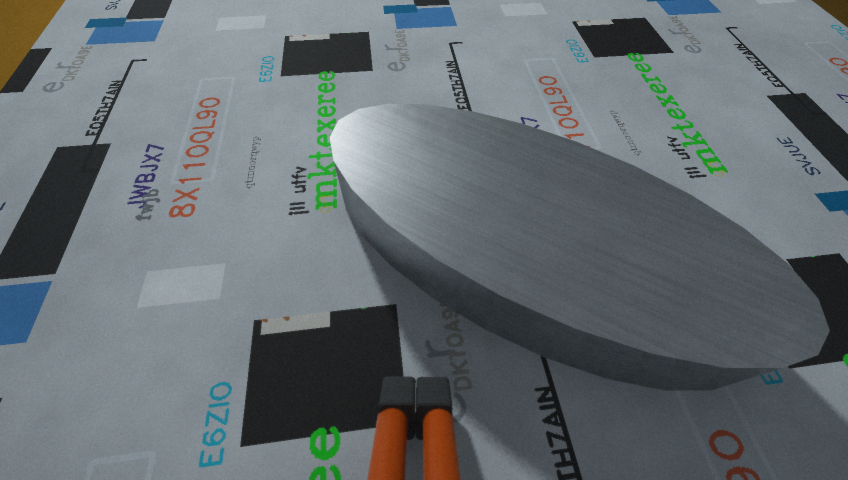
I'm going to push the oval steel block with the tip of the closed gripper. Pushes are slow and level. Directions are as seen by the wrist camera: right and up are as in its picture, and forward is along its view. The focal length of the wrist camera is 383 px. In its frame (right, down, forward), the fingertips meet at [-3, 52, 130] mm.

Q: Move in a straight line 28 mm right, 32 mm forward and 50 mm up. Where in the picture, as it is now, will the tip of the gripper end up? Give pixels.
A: [483, 245]

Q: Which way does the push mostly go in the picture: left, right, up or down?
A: up

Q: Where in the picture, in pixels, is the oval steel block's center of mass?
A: [532, 232]

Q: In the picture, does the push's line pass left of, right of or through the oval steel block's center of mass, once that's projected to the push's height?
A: Left of it

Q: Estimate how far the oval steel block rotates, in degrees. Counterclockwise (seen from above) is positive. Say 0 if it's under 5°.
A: -14

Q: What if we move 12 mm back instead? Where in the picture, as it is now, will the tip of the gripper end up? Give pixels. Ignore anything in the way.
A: [414, 409]

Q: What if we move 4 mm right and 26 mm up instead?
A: [428, 316]
